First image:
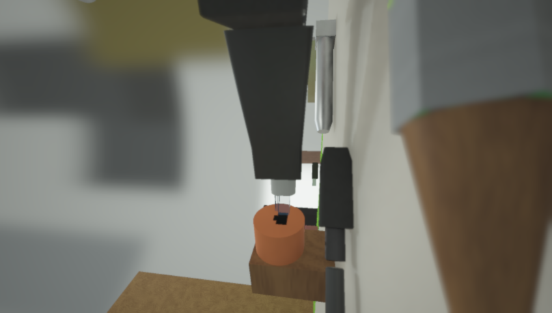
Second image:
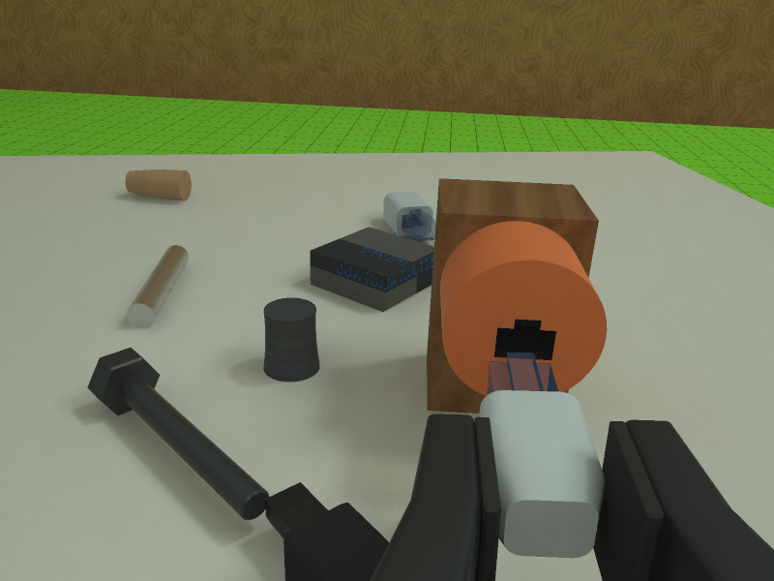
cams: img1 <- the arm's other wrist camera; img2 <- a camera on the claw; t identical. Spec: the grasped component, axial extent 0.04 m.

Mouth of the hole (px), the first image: (282, 218)
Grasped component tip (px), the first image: (284, 209)
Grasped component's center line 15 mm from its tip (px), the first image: (283, 188)
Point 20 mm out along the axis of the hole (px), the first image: (281, 192)
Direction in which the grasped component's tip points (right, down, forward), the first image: [0.04, 0.90, 0.43]
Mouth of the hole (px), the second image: (524, 344)
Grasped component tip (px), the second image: (518, 376)
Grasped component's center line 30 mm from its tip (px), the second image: (540, 481)
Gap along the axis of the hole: 9.3 mm
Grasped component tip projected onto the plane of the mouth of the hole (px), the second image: (512, 352)
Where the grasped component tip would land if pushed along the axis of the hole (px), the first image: (284, 221)
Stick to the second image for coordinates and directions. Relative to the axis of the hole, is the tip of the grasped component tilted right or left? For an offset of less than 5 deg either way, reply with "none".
none
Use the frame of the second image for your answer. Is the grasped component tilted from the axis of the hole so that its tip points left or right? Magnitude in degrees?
Right, 0.6 deg
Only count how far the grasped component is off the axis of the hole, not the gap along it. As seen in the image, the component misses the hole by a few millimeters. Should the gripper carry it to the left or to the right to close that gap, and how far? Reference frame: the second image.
To the right, 2.8 mm
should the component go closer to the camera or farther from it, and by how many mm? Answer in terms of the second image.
closer to the camera, 1.2 mm
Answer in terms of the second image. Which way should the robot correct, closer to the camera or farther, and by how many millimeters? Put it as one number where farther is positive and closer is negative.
-1.2 mm
